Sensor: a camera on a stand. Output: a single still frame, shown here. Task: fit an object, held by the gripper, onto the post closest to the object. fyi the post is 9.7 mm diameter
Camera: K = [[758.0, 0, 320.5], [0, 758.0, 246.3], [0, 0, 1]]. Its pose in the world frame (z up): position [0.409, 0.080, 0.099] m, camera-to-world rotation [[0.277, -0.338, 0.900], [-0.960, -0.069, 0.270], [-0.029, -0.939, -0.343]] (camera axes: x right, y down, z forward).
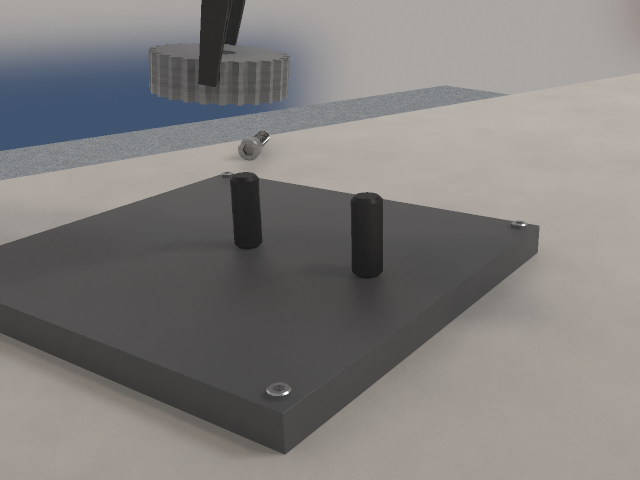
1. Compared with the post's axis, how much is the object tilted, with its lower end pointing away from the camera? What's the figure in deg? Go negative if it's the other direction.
1.8
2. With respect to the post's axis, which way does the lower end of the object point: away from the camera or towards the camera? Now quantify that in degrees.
1.8° away
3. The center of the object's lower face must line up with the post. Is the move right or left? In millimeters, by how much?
6 mm right
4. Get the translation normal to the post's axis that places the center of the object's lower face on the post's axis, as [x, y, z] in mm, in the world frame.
[1.8, -5.9, 0.0]
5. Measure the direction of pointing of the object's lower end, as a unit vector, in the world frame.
[-0.01, 0.09, -1.00]
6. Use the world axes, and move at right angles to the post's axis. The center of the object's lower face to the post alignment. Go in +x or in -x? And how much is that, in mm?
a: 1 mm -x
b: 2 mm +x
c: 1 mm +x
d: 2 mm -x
b
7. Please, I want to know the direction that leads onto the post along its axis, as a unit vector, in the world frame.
[0.00, 0.00, -1.00]
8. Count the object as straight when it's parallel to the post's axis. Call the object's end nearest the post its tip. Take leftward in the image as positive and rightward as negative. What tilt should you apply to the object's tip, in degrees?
-5.2°
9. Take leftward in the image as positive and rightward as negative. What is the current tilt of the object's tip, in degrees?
5.2°
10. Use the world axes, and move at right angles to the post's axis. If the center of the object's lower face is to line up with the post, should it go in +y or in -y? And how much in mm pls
6 mm -y
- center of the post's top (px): (244, 174)
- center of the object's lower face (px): (219, 92)
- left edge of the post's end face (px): (233, 175)
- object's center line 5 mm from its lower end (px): (219, 76)
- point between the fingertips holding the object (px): (216, 73)
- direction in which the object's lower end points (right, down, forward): [-0.06, 0.93, 0.36]
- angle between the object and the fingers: 7.0°
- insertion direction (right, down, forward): [0.03, 0.94, 0.34]
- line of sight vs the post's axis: 75.6°
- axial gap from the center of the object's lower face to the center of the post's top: 28 mm
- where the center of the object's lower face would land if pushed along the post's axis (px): (225, 175)
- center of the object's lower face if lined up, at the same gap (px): (238, 91)
